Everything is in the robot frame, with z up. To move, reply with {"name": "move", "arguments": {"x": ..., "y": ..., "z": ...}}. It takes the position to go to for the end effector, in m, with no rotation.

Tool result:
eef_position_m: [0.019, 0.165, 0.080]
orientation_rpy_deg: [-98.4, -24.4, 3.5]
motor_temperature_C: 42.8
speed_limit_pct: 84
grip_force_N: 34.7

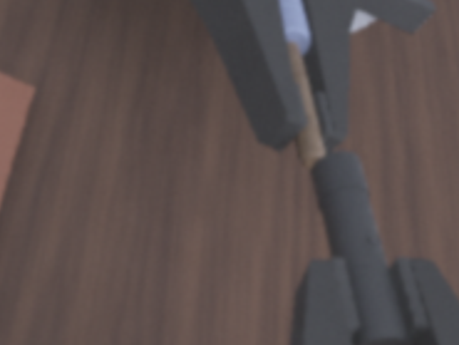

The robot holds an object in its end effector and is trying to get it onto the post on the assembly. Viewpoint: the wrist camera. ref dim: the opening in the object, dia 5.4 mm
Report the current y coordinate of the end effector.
0.165
